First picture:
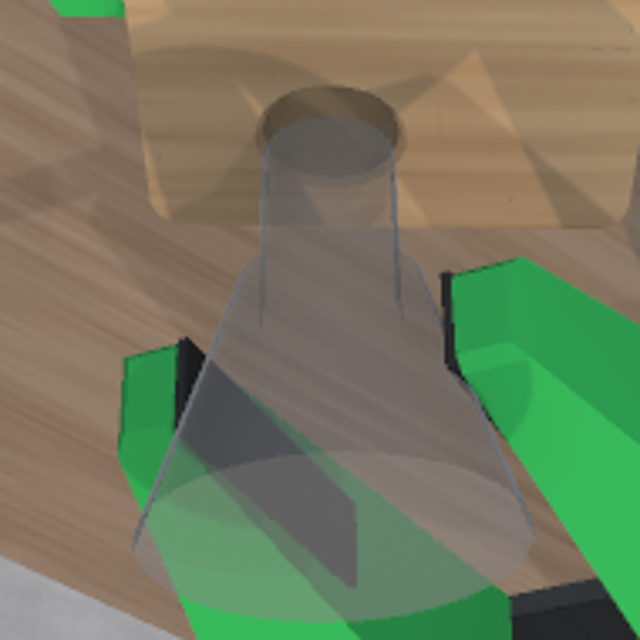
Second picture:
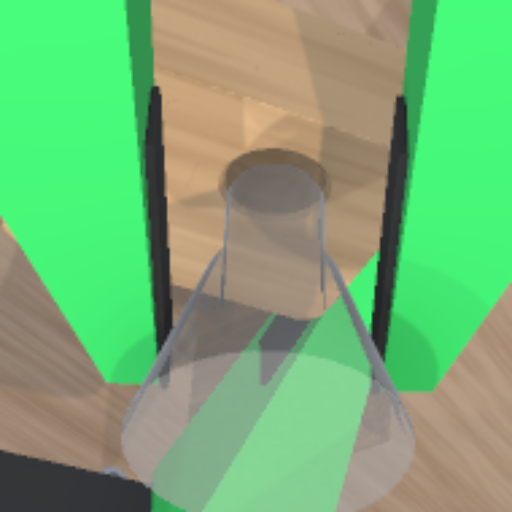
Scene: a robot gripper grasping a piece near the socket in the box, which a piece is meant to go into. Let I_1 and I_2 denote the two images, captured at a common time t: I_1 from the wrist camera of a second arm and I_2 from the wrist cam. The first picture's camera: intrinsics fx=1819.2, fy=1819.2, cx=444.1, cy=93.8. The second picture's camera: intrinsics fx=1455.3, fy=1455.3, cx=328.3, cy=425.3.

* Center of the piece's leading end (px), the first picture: [328, 154]
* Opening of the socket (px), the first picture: [330, 138]
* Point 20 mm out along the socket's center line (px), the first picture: [322, 327]
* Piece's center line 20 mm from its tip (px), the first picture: [332, 361]
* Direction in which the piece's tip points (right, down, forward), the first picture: [-0.05, -0.79, 0.62]
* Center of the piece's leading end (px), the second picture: [275, 199]
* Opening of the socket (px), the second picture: [274, 186]
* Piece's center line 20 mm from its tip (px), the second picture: [271, 331]
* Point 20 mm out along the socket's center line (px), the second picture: [270, 330]
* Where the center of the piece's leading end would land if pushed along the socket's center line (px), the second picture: [276, 186]
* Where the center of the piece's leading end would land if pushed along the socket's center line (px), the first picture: [329, 138]

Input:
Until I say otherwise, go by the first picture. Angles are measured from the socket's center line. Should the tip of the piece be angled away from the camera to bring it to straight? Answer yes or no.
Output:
yes

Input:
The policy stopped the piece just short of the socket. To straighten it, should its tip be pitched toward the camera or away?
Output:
Its tip should be pitched away from the camera.

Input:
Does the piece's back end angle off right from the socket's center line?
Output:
Yes
